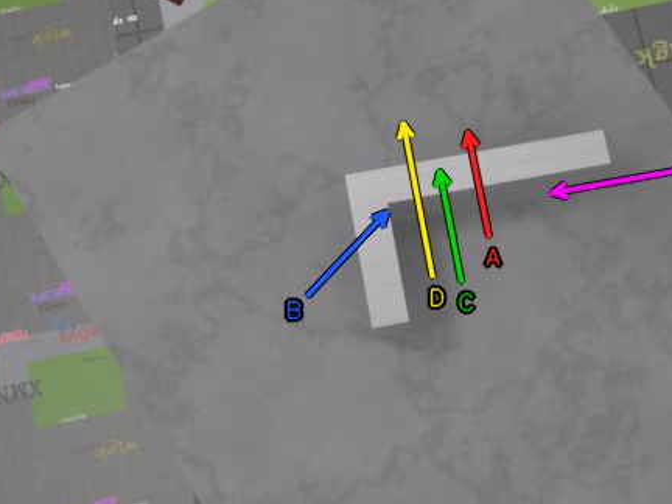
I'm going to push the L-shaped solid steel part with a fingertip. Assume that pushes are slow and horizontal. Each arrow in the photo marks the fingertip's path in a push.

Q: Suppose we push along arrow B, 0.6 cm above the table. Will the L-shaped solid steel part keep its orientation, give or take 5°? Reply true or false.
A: false
